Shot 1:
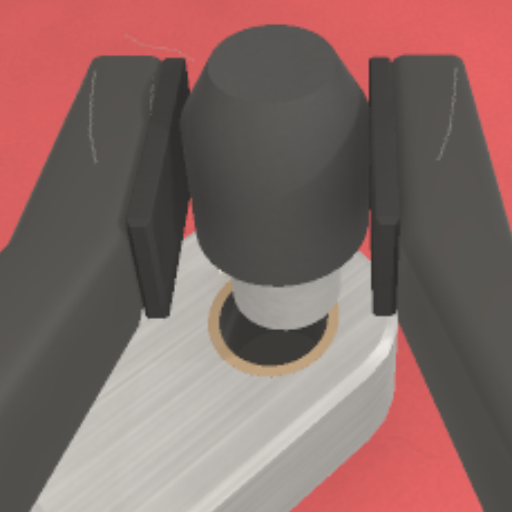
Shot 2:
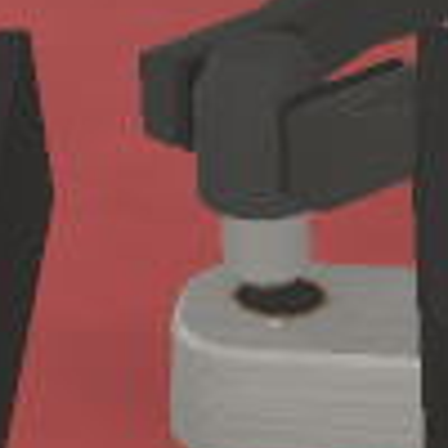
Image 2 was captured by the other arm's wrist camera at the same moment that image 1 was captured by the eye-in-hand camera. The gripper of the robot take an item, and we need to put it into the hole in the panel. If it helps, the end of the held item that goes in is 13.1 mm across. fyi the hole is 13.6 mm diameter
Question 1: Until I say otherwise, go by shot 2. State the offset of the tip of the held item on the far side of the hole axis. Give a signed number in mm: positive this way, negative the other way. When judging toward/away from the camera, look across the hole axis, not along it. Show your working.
Shot 2: tip at (267, 273), hole at (280, 295)
Shot 1: tip at (287, 295), hole at (273, 317)
Let g be the gap along the axis, d the offset away from shot 2's camera, and s the offset to the right in shot 2
s ≈ -2.0 mm
In shot 2 it looks 3.2 mm out along the axis: 0.9 g + 0.44 d = 3.2
In shot 1 it looks 2.3 mm out along the axis: 0.54 g - 0.66 d - 0.52 s = 2.3
Solving: g = 3.2 mm, d = 0.7 mm
So: 0.7
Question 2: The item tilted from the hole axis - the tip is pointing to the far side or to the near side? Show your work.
Tip at (267, 273)
30 mm back along its center line: (261, 89)
If it were straight, that would be at (273, 86)
The difference has a component of 3.6 px to the near side
At about 2.28 px/mm, that's 3.6 / 2.28 = 1.6 mm
Its top leans asin(1.6 / 30) = 3° that way, so its tip points to the far side
So: far side
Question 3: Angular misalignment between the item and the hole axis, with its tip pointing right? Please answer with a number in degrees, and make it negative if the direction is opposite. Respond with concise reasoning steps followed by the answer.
Tip at (267, 273)
30 mm back along its center line: (261, 89)
If it were straight, that would be at (273, 86)
The difference has a component of 11.8 px left
At about 6.91 px/mm, that's 11.8 / 6.91 = 1.7 mm
Its top leans asin(1.7 / 30) = 3° that way, so its tip points right
So: 3
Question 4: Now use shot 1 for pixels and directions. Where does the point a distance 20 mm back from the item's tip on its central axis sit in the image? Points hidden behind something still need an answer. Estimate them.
(280, 181)
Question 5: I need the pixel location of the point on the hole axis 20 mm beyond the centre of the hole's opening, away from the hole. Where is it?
(263, 217)
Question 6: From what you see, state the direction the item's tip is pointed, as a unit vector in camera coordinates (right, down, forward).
[-0.02, 0.79, 0.62]
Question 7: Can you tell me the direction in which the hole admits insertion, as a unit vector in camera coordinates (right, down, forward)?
[-0.02, 0.74, 0.68]
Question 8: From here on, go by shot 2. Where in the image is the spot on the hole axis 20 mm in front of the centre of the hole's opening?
(284, 172)
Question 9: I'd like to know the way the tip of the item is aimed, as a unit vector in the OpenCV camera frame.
[0.00, 0.93, 0.36]
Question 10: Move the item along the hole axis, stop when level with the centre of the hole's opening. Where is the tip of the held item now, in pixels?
(267, 293)
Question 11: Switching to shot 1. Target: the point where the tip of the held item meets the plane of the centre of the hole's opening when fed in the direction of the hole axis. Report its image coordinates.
(289, 310)
